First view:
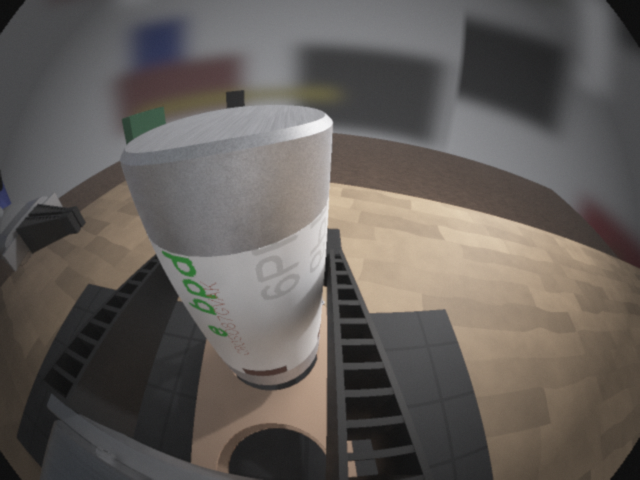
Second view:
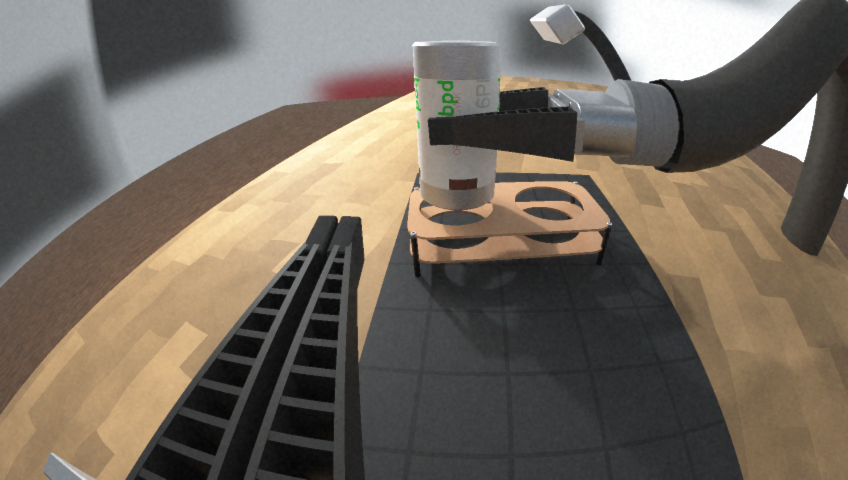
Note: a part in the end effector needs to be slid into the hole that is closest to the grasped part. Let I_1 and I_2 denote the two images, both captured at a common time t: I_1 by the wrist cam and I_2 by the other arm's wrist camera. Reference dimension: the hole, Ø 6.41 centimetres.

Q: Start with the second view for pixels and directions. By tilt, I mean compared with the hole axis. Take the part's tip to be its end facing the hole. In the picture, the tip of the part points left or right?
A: left

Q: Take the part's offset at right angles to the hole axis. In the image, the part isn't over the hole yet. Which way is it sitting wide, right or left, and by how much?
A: Right, 1.3 mm

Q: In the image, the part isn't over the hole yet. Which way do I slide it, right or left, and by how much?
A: Left, 1.3 mm
